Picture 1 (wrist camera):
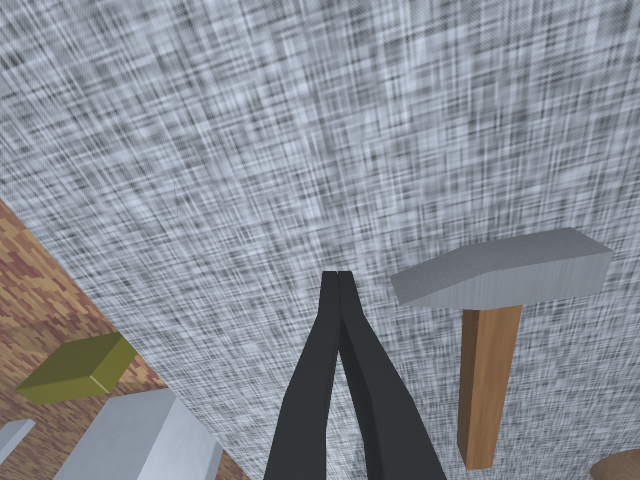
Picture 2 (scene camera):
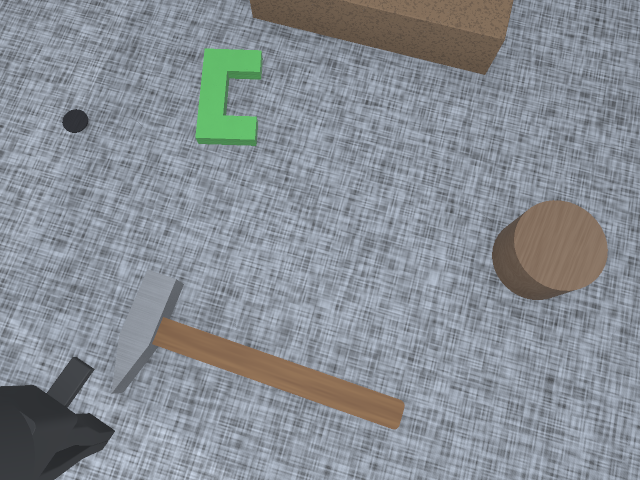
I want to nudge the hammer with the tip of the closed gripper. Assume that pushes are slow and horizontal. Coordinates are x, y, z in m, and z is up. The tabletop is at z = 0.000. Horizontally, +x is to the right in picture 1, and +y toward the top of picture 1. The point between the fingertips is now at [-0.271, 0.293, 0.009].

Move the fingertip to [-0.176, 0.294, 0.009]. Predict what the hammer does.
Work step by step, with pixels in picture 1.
The push goes from [336, 289] to [518, 288].
In picture 1, it goes mostly right.
The center of mass is at [500, 291].
The push's line passes through the center of mass.
Pushing right, through the center of mass, slides it with almost no turn.
Answer: It slides along with almost no turn.

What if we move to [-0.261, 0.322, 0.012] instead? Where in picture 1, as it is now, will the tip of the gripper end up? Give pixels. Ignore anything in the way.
[360, 243]

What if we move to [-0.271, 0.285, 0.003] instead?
[335, 292]
